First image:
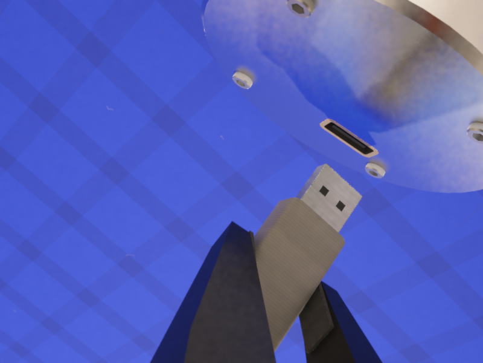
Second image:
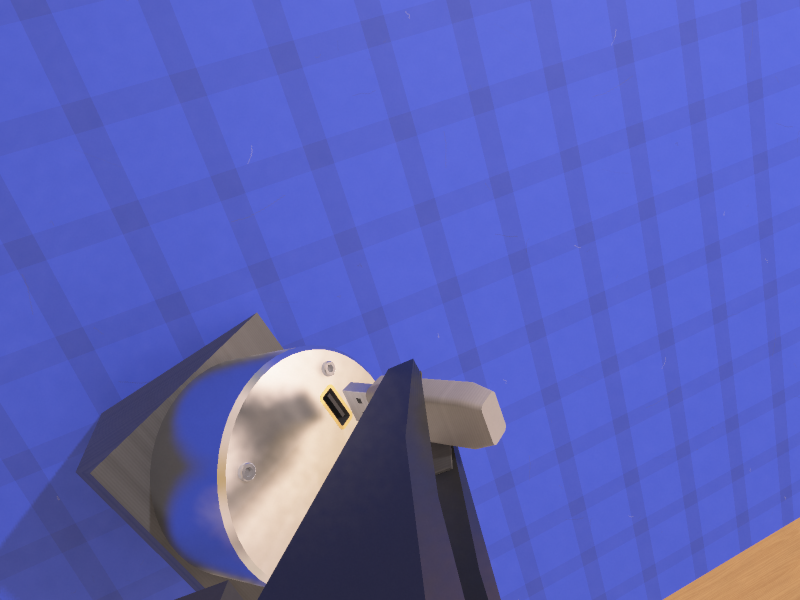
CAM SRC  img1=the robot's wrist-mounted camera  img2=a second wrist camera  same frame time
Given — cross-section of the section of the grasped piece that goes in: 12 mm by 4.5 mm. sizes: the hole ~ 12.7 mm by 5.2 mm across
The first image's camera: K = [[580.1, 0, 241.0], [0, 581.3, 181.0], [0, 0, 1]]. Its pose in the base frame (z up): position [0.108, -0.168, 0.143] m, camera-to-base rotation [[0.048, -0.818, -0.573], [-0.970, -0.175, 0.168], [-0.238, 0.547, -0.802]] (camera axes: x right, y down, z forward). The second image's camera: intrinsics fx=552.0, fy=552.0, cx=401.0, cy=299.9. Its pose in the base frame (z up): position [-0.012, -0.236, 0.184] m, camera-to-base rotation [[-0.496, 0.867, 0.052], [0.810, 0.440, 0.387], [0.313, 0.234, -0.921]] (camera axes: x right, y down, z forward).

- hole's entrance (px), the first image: (348, 138)
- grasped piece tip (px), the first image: (340, 181)
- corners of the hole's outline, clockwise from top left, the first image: (323, 126), (331, 121), (374, 150), (365, 154)
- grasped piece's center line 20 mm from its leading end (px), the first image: (294, 248)
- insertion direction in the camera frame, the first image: [0.50, -0.83, 0.24]
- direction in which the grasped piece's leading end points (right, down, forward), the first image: [0.57, -0.75, 0.34]
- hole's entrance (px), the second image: (336, 407)
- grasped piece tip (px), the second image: (353, 401)
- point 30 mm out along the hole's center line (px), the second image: (407, 401)
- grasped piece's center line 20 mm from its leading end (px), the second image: (403, 407)
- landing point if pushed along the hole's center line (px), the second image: (329, 403)
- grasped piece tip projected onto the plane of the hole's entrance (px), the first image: (360, 144)
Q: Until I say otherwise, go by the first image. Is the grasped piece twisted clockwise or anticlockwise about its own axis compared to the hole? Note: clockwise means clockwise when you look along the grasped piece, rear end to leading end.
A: clockwise
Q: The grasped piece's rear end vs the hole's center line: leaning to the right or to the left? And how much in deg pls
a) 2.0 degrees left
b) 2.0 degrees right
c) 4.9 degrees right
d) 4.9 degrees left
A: d
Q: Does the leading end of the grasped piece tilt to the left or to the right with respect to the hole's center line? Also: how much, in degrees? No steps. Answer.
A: right, 4.9 degrees
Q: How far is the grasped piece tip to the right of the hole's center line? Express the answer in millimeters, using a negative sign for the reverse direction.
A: 3.2
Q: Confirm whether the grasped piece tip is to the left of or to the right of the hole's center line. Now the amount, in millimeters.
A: right, 3.2 mm
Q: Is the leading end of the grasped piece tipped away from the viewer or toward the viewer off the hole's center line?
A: away
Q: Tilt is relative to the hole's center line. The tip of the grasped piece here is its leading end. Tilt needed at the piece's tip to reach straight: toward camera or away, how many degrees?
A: Toward, 6.6°
